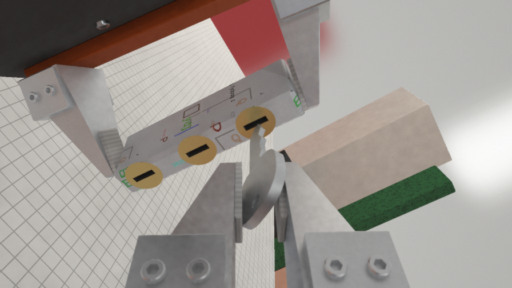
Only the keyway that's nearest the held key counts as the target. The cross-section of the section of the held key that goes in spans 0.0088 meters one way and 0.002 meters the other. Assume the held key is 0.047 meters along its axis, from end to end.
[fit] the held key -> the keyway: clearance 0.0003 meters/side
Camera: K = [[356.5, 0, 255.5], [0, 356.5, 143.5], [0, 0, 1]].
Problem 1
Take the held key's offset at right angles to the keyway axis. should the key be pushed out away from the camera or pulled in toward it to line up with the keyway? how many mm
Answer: pulled in toward the camera, 1.2 mm
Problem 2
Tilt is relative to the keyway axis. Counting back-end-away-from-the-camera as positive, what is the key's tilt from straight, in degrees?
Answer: -9 degrees
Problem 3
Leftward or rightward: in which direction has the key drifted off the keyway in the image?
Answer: Rightward
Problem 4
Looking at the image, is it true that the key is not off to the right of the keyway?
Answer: No
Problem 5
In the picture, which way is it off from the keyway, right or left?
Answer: right
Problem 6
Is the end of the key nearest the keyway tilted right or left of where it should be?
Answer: right
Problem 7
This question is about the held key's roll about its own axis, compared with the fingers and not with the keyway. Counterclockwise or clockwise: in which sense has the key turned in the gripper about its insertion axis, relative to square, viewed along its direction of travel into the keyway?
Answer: Clockwise
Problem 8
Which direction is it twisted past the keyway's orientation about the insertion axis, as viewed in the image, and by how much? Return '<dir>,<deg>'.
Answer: counterclockwise,31
